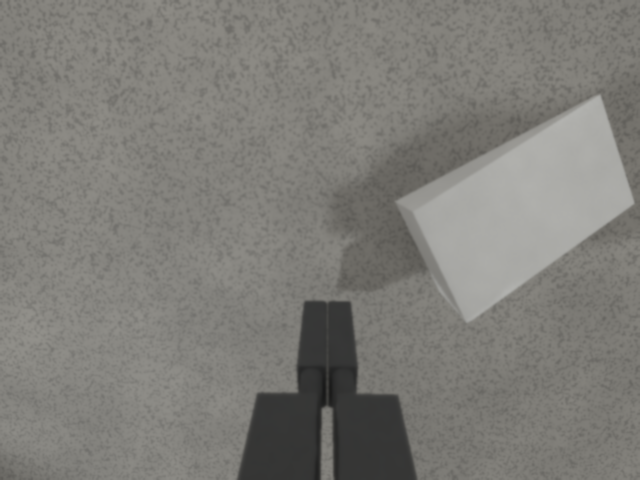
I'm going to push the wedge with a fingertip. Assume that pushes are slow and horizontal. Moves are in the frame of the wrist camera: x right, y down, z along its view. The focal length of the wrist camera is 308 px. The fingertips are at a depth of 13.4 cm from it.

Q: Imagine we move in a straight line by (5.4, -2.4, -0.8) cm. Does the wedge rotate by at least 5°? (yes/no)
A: no

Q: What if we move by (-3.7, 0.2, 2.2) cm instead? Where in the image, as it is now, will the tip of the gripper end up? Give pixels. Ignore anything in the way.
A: (252, 312)

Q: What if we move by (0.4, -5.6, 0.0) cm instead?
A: (337, 190)
